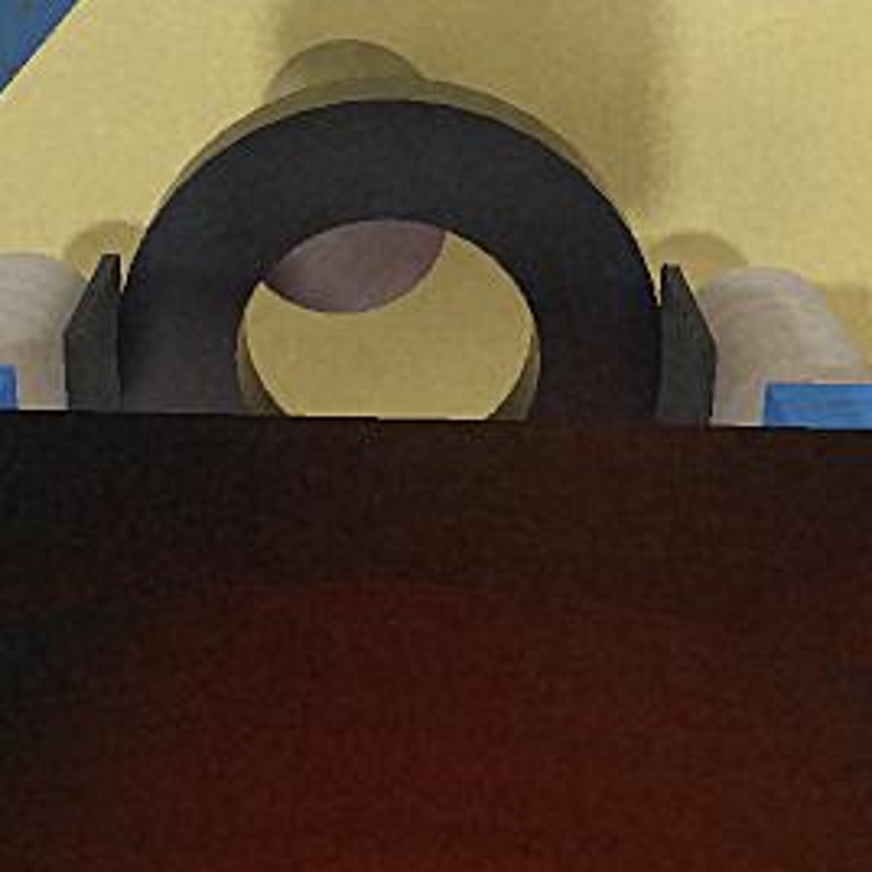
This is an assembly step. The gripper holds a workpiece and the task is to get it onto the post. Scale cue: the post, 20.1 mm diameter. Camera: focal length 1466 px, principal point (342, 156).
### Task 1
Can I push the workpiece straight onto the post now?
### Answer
No. Move the workpiece 5.0 mm to the left and 7.4 mm nearer to the camera. Then push it straight on.
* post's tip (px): (339, 214)
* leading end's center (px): (388, 324)
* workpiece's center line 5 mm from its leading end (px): (387, 349)
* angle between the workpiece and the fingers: 0.1 degrees
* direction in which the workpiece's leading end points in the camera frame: [0.04, -0.31, 0.95]
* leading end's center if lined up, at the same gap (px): (336, 243)
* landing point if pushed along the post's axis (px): (388, 292)
